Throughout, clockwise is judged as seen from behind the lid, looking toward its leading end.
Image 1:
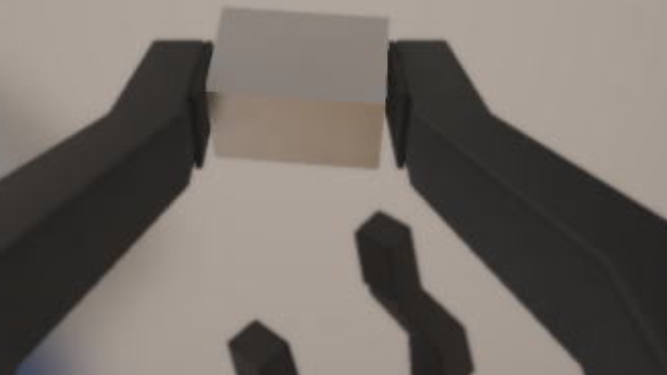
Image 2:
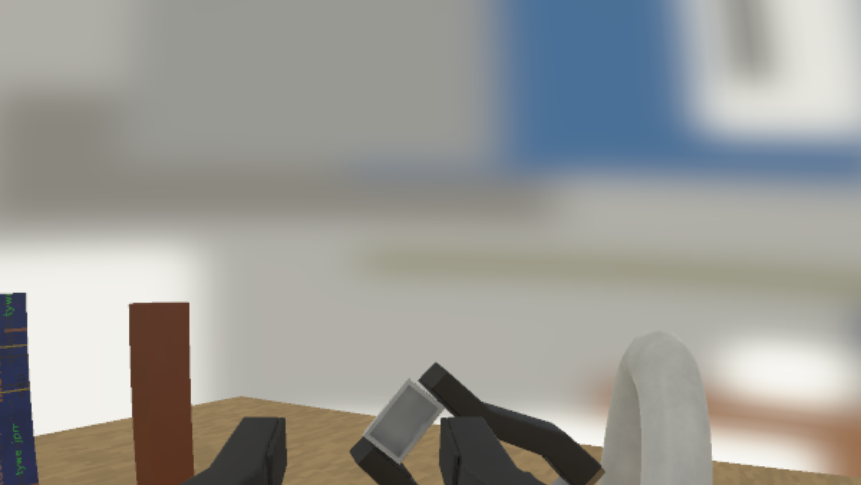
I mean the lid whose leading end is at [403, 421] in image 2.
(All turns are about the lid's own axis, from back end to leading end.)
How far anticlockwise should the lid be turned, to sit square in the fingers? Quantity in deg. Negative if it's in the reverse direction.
6
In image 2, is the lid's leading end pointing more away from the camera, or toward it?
toward
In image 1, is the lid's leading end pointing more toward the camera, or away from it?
away
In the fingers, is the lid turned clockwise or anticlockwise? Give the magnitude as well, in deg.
6° clockwise
